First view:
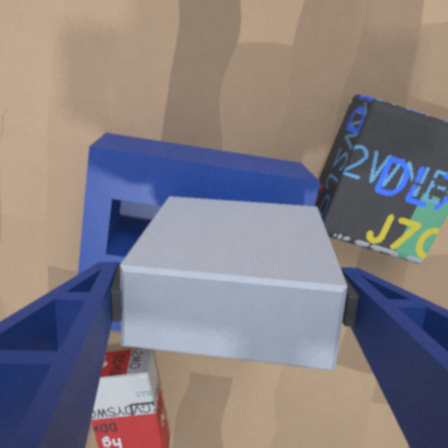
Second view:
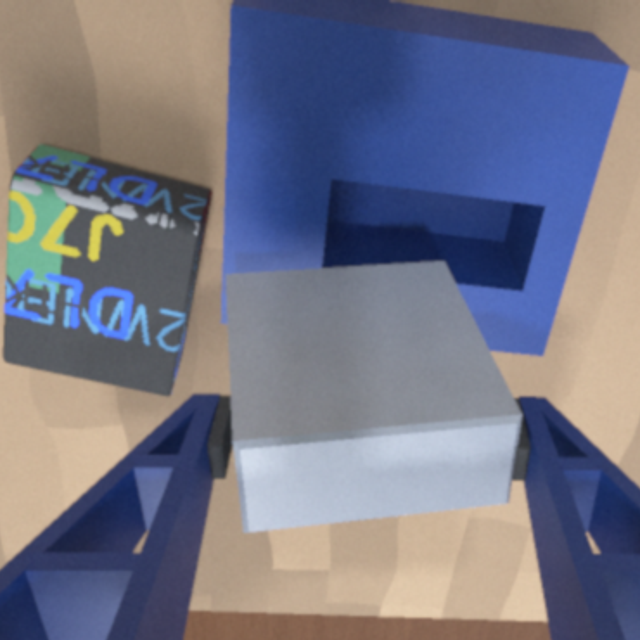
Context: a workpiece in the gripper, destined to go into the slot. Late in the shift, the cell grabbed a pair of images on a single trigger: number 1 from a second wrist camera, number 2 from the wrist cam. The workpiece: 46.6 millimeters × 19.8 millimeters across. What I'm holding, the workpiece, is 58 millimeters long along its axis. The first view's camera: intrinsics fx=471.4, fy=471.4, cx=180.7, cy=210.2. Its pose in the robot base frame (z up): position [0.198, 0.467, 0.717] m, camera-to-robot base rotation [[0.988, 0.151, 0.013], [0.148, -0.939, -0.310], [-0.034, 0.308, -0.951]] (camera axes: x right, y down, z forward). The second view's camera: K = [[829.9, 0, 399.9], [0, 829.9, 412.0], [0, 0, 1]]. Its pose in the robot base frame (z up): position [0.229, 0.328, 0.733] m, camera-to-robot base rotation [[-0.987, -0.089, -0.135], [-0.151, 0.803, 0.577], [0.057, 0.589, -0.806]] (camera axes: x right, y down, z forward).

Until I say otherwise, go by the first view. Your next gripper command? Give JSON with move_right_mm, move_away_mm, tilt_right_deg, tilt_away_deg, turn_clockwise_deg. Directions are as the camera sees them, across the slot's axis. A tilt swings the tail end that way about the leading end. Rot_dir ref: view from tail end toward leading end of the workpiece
{"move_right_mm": -22.4, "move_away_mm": 7.5, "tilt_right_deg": 7, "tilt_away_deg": 1, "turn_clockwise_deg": 7}

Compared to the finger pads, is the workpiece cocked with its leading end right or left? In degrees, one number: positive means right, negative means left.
9
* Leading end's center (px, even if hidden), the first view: (239, 229)
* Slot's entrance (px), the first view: (174, 237)
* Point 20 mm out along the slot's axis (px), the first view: (171, 259)
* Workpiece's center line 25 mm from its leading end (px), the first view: (235, 259)
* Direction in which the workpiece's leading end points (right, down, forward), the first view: [0.16, -0.29, 0.94]
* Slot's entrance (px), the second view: (431, 237)
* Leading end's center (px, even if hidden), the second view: (337, 306)
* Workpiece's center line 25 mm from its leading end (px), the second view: (353, 368)
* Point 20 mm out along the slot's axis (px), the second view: (440, 277)
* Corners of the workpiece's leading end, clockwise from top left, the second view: (230, 275), (438, 263), (434, 333), (237, 348)
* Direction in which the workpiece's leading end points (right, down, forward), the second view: [-0.19, -0.59, 0.78]
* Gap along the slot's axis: 15.3 mm
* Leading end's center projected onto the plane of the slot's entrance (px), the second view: (337, 274)
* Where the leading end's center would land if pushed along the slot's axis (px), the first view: (236, 215)
